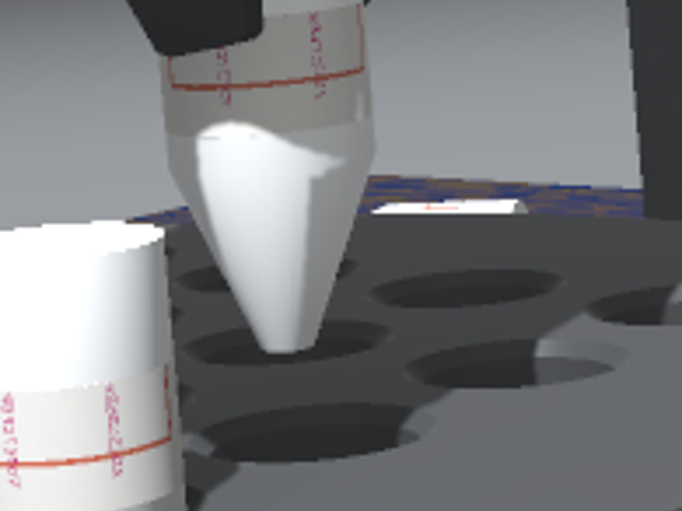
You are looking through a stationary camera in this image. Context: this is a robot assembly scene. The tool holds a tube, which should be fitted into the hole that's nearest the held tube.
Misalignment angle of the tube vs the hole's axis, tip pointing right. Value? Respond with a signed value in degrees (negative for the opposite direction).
0.0
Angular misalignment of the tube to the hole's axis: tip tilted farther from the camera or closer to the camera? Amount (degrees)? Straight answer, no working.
0.0°
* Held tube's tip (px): (287, 346)
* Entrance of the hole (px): (313, 431)
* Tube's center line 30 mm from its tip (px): (266, 89)
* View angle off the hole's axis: 77.3°
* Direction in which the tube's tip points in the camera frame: [0.08, 1.00, 0.01]
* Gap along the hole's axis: 10 mm
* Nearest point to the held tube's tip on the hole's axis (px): (306, 344)
